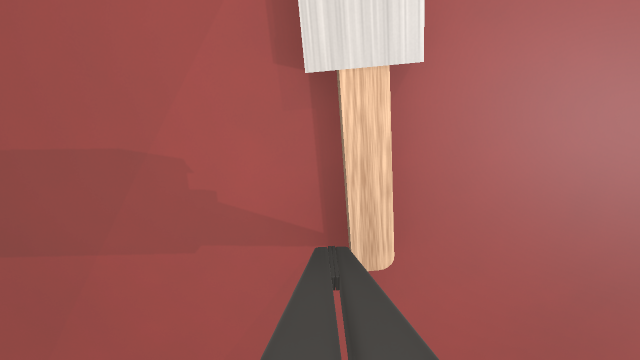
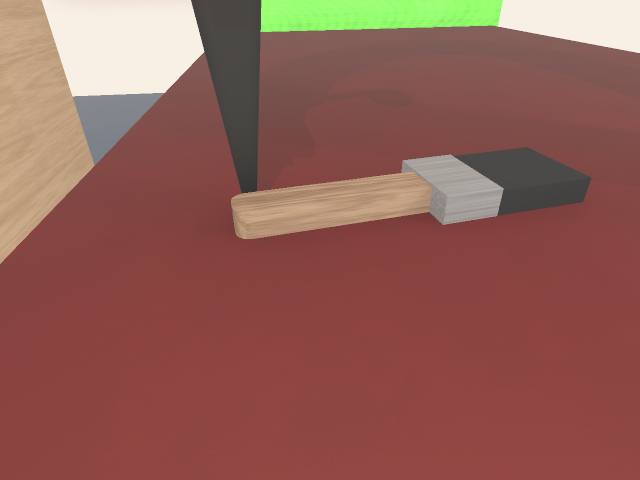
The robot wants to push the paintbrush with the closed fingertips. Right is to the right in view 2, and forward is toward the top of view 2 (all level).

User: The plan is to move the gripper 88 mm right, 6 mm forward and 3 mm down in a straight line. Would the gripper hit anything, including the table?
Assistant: Yes.
